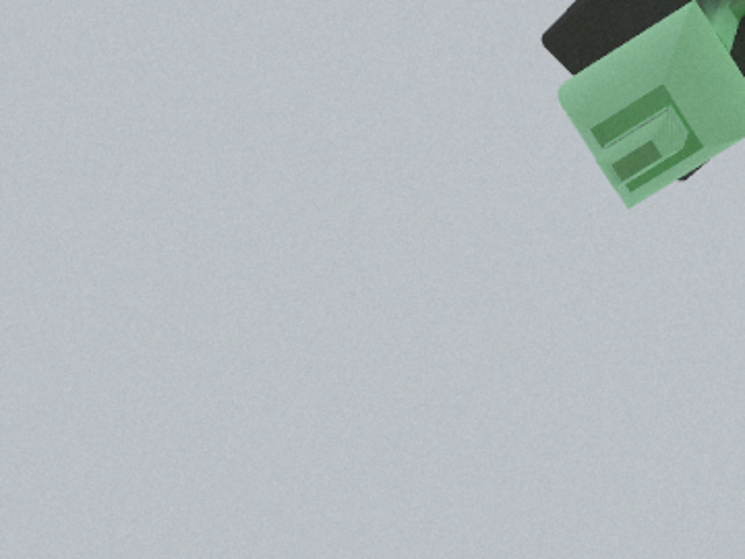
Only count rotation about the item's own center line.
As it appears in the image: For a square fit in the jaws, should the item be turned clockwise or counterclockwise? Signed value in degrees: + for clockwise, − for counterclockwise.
-12
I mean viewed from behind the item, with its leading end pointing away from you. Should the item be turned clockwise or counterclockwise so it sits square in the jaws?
clockwise
